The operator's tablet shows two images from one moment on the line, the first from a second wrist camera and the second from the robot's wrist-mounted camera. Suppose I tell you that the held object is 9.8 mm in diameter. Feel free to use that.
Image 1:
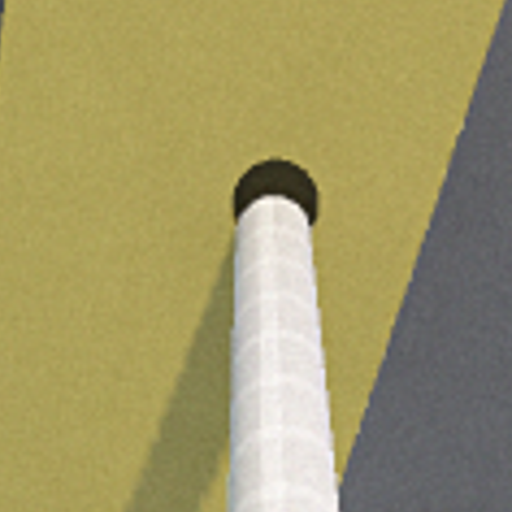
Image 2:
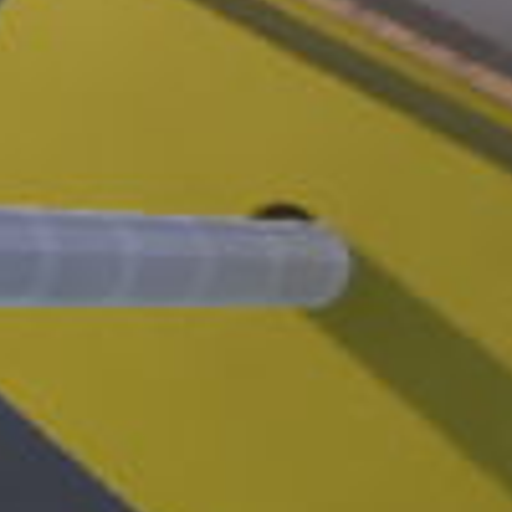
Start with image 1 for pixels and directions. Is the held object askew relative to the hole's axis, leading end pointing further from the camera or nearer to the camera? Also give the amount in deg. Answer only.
3° further

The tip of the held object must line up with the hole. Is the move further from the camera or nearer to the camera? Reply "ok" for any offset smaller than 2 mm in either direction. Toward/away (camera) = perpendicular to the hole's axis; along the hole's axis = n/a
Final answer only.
nearer

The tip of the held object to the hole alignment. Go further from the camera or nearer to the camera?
nearer

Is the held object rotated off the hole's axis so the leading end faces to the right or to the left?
left

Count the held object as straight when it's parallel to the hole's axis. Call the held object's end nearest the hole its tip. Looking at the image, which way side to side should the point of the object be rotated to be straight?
Right
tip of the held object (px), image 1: [272, 236]
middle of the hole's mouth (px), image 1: [275, 205]
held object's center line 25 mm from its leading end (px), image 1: [275, 300]
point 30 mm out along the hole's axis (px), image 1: [270, 294]
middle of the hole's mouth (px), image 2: [280, 253]
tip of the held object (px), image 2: [307, 265]
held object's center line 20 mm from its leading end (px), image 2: [197, 262]
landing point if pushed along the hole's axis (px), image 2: [309, 265]
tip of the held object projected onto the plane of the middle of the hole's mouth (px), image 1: [272, 235]
